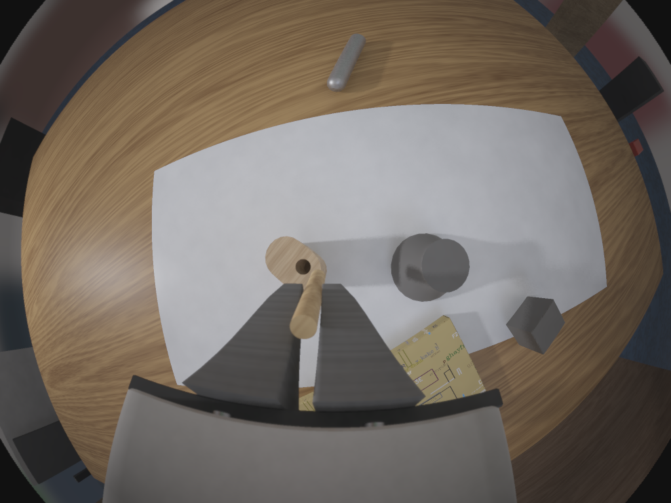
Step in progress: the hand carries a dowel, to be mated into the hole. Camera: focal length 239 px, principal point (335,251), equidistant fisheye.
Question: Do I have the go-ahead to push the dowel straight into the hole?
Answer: No. Tilt the dowel's rear end 3° left and 13° toward the top of the picture, pivoting on its tip. Shift the dowel 9 mm left and 5 mm toward the top of the picture. Then push it straight in.
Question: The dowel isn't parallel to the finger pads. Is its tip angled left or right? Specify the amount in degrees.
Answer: 0°
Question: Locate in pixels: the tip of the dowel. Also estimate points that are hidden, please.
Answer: (318,276)
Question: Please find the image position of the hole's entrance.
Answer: (303,266)
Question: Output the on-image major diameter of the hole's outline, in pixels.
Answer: 16 px
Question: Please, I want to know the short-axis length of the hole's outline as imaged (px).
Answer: 15 px
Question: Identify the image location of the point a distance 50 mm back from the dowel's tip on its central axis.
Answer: (306,316)
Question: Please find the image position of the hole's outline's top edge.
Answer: (303,258)
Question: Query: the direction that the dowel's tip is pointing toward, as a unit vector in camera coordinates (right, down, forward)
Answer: [0.00, -0.14, 0.99]
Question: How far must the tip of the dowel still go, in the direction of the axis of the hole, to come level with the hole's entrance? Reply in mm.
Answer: Can't tell exactly from nearly end-on: about 0 to 14 mm. A look from the side would settle it.
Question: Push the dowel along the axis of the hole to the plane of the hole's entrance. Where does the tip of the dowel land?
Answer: (320,276)
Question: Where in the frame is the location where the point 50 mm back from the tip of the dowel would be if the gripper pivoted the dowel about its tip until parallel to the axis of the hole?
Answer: (295,279)
